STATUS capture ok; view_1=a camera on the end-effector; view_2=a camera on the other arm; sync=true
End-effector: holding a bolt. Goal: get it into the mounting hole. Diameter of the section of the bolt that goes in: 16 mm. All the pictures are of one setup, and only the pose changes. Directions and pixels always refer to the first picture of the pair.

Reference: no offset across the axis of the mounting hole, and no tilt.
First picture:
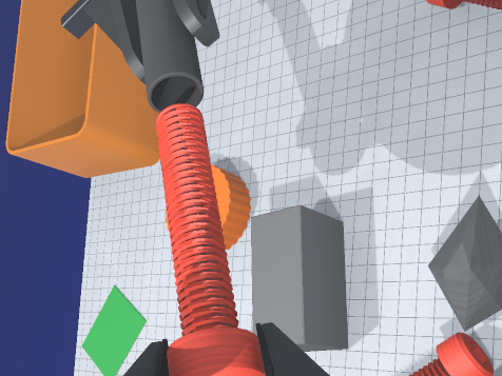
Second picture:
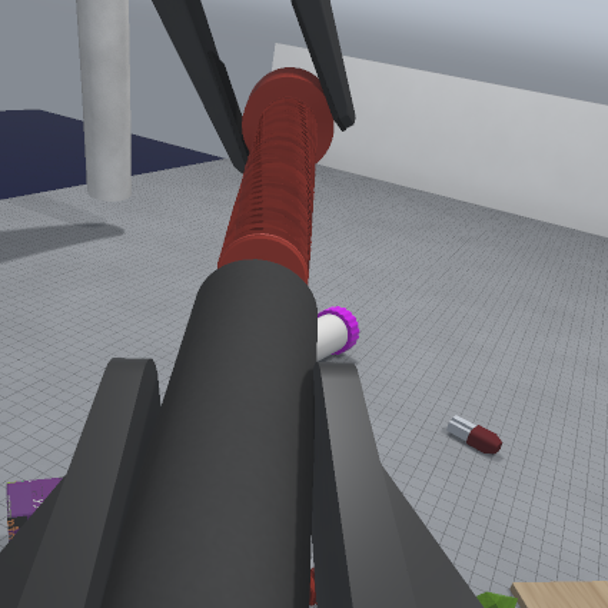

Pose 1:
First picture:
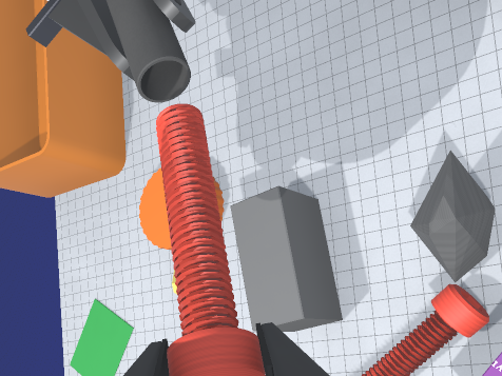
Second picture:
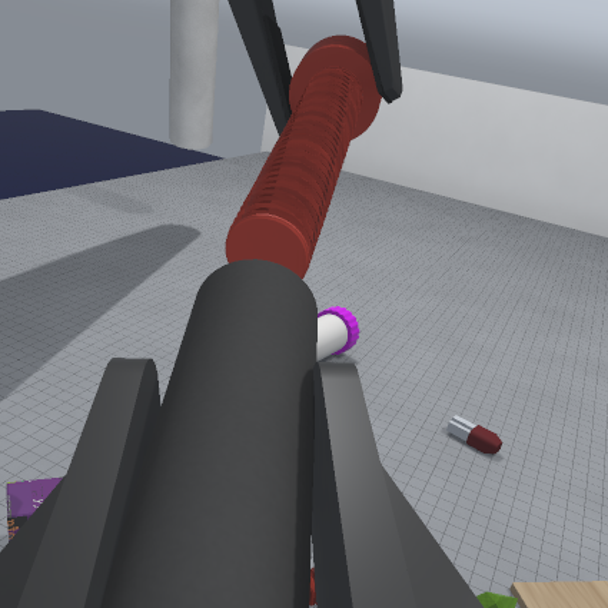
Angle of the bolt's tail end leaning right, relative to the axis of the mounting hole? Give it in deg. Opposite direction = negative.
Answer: -9
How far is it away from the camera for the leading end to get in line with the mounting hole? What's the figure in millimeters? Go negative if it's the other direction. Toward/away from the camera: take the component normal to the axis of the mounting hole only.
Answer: 0
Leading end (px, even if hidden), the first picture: (179, 120)
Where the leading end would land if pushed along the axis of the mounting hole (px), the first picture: (164, 81)
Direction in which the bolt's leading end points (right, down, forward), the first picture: [-0.10, -0.88, 0.46]

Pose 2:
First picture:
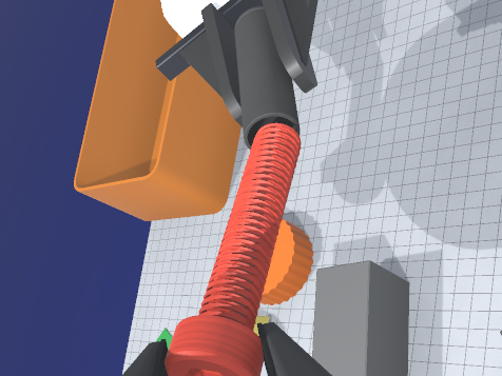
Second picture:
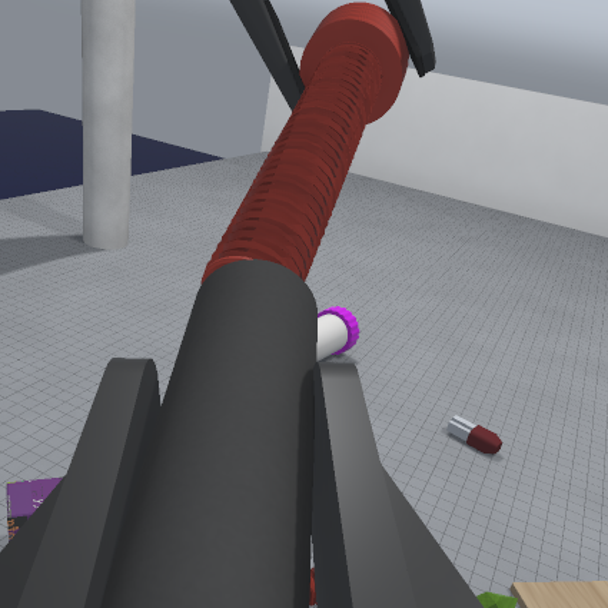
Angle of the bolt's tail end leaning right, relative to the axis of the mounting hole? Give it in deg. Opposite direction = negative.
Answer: -15
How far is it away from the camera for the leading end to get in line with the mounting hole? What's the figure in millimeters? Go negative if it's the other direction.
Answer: 1
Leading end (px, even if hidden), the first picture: (278, 140)
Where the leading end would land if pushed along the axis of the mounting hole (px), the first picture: (277, 132)
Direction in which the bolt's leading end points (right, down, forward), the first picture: [0.28, -0.80, 0.53]
